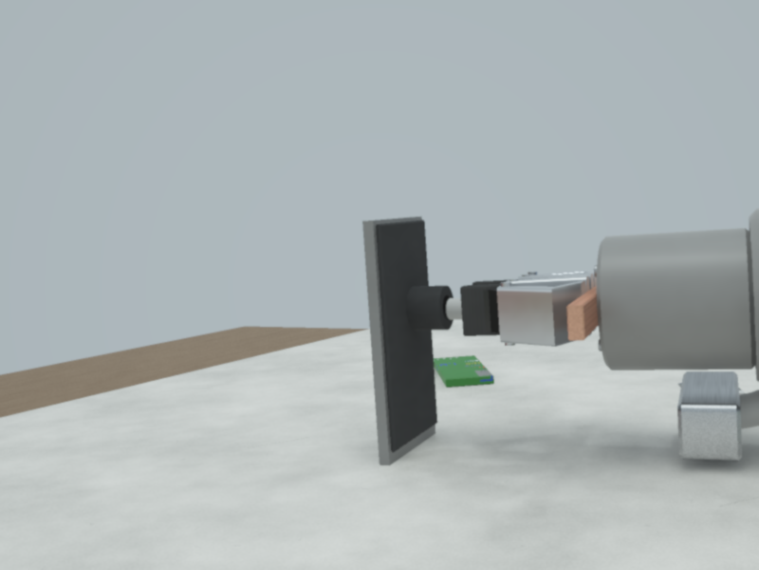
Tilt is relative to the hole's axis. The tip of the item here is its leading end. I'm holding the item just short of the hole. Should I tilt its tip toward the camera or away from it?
Toward the camera.
